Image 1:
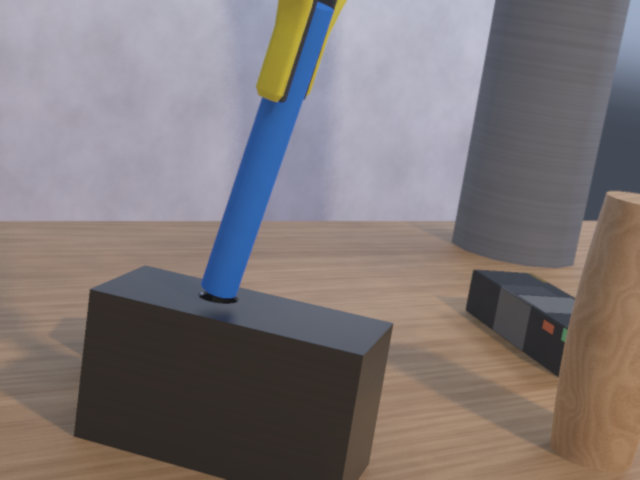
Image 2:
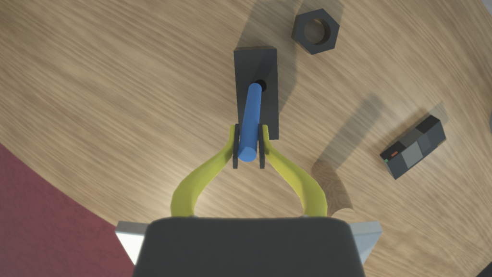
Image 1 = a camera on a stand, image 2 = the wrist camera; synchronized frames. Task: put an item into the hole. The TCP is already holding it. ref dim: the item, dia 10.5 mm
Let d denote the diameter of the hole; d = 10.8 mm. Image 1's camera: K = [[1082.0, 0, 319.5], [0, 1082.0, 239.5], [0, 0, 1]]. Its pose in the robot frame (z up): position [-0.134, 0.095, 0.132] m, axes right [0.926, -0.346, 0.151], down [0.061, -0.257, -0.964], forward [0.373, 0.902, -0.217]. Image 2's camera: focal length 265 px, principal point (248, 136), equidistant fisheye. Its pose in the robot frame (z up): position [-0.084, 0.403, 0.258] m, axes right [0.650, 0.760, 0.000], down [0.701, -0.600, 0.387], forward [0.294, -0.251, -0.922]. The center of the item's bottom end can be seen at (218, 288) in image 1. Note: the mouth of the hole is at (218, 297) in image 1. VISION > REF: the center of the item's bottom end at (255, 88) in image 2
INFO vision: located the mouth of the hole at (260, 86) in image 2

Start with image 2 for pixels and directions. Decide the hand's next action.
Tilt the item's tail end 4 degrees to the right and 13 degrees toward the top of the picture, pivoting on its tip. Move the item 4 mm to the right and 2 mm toward the top of the picture. Then push it straight in.
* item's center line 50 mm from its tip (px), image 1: (273, 125)
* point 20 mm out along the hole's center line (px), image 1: (227, 229)
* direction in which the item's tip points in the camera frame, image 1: [-0.32, 0.88, 0.35]
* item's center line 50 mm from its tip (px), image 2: (251, 121)
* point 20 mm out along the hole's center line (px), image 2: (261, 91)
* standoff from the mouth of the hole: 4 mm
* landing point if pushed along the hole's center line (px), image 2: (255, 87)
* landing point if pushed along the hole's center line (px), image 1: (217, 301)
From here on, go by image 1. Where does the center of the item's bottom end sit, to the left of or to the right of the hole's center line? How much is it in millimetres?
0 mm
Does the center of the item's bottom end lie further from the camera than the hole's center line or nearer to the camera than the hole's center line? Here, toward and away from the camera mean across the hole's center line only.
nearer
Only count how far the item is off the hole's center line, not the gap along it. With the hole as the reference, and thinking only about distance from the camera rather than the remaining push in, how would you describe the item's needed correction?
Further from the camera
